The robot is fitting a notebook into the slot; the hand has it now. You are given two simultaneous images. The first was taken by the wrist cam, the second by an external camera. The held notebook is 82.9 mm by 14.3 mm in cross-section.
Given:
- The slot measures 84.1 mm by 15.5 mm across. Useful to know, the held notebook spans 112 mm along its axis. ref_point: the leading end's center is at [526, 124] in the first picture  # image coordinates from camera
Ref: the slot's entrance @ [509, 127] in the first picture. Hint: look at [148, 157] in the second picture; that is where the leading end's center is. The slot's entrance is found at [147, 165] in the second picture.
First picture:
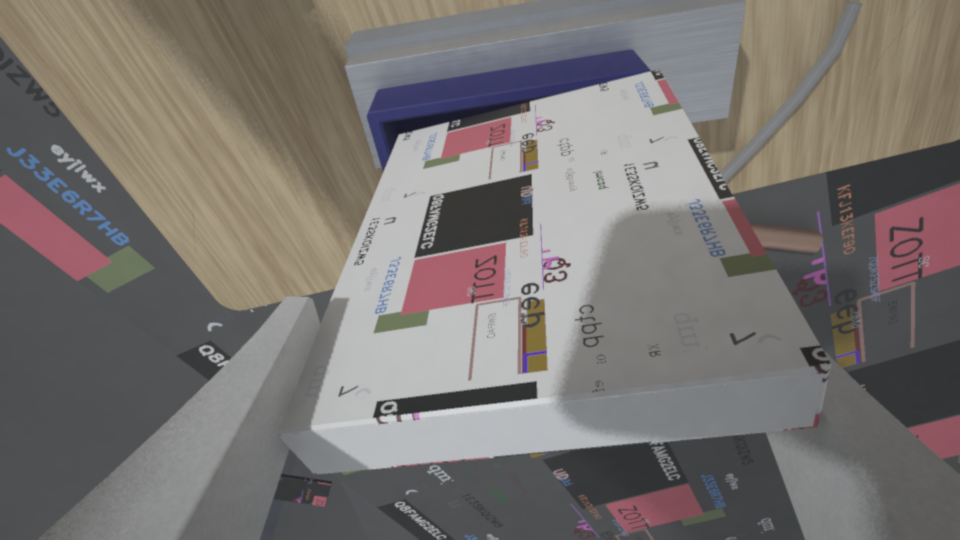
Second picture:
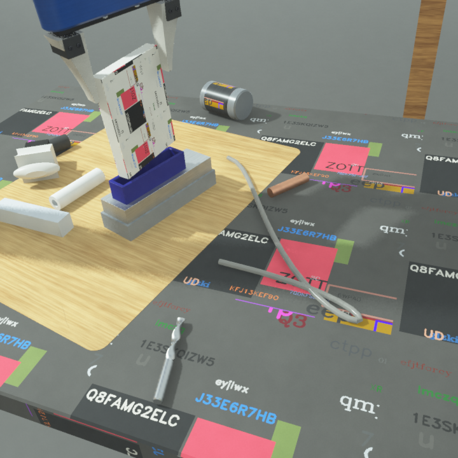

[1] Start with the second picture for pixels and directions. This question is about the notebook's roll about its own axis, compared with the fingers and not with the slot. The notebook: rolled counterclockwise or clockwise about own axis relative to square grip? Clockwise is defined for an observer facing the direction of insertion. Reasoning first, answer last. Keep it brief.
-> Across its leading end, its midline runs from [124, 177] to [170, 139]
Square in the fingers, that would run from [117, 174] to [177, 141]
So it's rolled about 15° counterclockwise
=> counterclockwise

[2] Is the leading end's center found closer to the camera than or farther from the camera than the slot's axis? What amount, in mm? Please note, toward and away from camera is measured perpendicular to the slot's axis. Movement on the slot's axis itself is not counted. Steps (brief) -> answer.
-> The second picture: leading end at [148, 157], slot at [147, 165]
The first picture: leading end at [526, 124], slot at [509, 127]
Let g be the gap along the axis, d the offset away from the second picture's camera, and s the offset to the right in the second picture
s ≈ 2.5 mm
In the second picture it looks 8.4 mm out along the axis: 0.88 g + 0.48 d = 8.4
In the first picture it looks 0.0 mm out along the axis: 0.4 g - 0.71 d + 0.58 s = 0.0
Solving: g = 6.4 mm, d = 5.7 mm
=> 5.7 mm farther

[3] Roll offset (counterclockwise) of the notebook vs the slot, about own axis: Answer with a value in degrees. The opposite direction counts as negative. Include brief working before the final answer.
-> Across its leading end, its midline runs from [124, 177] to [170, 139]
Matched to the slot, that would run from [120, 176] to [174, 140]
So it's rolled about 8° counterclockwise
=> 8

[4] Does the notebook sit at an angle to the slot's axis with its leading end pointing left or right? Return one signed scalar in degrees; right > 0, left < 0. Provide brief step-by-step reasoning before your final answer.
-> Leading end at [148, 157]
50 mm back along its center line: [138, 117]
If it were straight, that would be at [141, 115]
The difference has a component of 2.5 px left
At about 0.97 px/mm, that's 2.5 / 0.97 = 2.6 mm
Its back end leans asin(2.6 / 50) = 3° that way, so its leading end points right
=> 3

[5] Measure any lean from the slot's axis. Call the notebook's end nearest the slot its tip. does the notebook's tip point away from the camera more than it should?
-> yes

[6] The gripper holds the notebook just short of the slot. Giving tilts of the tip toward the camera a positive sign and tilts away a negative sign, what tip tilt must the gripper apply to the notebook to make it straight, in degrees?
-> +4°
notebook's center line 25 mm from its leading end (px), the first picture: [527, 161]
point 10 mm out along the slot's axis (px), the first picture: [511, 139]
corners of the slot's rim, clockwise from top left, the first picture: [381, 123], [637, 84], [636, 130], [393, 165]
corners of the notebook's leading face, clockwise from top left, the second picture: [119, 176], [166, 138], [175, 140], [129, 179]
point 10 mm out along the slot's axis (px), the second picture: [146, 157]
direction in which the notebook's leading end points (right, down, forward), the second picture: [0.10, 0.75, 0.66]
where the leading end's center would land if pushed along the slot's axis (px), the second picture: [149, 162]
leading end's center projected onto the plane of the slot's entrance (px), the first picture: [525, 116]

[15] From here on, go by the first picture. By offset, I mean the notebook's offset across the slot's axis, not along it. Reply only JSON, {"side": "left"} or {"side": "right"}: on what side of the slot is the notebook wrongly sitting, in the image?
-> {"side": "right"}

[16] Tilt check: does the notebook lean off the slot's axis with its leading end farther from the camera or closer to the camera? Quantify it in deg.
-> 1° closer
